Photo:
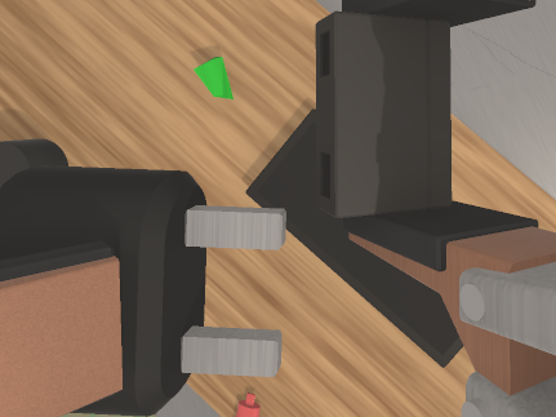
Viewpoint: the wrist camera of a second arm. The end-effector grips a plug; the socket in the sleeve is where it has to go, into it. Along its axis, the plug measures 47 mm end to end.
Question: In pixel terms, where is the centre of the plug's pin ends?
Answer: (281, 291)

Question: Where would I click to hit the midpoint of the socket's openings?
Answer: (324, 114)

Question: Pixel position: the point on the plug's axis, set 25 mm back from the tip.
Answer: (142, 285)

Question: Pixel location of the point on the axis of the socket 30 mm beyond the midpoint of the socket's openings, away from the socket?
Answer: (142, 115)

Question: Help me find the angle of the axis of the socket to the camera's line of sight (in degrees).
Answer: 72 degrees

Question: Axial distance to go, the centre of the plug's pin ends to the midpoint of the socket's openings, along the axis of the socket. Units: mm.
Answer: 7.8 mm

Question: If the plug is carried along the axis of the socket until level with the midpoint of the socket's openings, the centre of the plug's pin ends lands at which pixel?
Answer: (324, 284)

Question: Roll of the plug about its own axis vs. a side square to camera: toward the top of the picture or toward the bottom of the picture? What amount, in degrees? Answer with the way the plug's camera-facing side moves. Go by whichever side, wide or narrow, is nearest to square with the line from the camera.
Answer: Down, 22 degrees

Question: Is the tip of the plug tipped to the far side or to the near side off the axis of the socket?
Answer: Near side

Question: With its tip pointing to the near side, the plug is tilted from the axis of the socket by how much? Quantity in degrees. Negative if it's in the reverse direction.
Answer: 25

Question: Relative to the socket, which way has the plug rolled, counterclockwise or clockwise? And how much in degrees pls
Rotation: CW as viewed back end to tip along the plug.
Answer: Clockwise, 2 degrees

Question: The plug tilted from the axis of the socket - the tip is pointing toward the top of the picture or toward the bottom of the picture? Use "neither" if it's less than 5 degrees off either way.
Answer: Down

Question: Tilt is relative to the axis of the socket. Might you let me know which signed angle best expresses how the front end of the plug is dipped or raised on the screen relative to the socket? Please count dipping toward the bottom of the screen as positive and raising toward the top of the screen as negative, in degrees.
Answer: +7°

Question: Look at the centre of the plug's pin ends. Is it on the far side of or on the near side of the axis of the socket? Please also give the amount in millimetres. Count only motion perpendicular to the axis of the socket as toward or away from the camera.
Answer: Far side, 6.4 mm

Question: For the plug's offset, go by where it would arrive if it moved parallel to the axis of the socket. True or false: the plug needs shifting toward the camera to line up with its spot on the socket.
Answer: True
